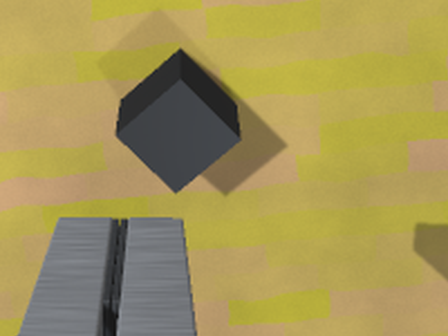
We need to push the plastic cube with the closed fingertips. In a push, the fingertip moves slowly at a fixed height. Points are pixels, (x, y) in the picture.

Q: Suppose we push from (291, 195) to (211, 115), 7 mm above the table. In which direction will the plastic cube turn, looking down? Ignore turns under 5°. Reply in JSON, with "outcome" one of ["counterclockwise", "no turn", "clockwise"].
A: {"outcome": "counterclockwise"}
